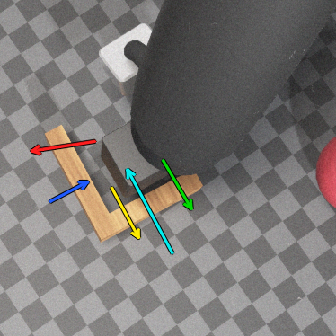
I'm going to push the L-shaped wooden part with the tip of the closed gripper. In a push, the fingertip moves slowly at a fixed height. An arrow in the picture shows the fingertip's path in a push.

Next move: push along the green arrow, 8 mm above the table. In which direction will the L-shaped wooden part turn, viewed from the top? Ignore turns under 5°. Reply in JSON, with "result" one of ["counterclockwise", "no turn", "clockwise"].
{"result": "clockwise"}
